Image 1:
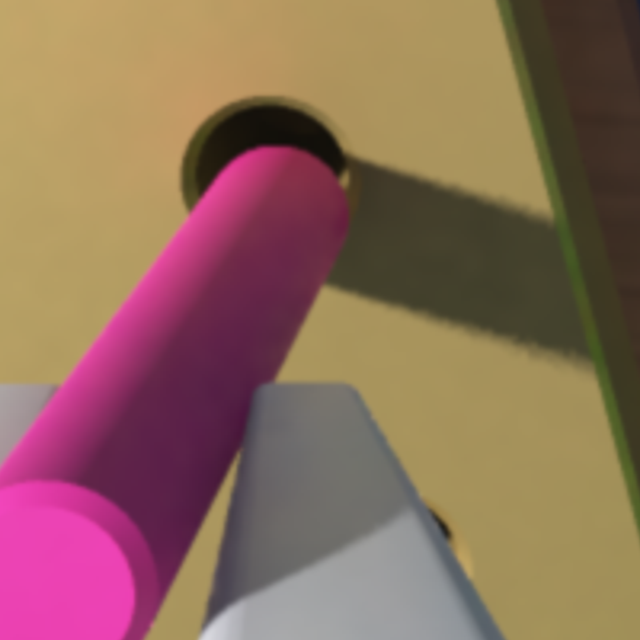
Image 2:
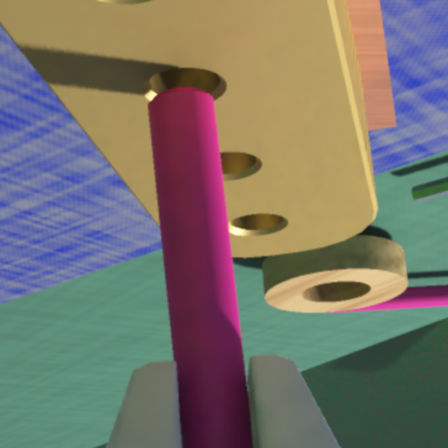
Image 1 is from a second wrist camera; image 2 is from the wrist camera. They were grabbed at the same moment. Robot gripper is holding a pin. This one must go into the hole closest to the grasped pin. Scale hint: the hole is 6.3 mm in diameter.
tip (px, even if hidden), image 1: (280, 212)
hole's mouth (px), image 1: (270, 181)
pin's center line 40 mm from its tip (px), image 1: (62, 564)
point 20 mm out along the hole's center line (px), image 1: (213, 374)
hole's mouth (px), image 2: (184, 88)
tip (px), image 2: (180, 97)
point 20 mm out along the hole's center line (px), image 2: (198, 307)
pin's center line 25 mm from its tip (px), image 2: (211, 386)
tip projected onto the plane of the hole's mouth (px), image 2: (179, 83)
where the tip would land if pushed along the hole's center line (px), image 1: (283, 201)
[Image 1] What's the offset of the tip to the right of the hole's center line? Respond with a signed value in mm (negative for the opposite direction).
0.7
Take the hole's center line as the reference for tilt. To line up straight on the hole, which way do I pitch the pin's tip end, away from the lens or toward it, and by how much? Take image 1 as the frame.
Toward the lens, 5.2°
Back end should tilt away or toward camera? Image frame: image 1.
away
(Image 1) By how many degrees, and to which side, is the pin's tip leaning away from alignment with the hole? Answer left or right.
4.4 degrees, right
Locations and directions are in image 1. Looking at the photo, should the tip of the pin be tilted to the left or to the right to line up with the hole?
To the left.
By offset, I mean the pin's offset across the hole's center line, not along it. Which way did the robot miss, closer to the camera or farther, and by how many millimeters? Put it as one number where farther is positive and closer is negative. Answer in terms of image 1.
+0.7 mm
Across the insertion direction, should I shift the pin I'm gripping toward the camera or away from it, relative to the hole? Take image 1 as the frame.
I should shift it toward the camera.
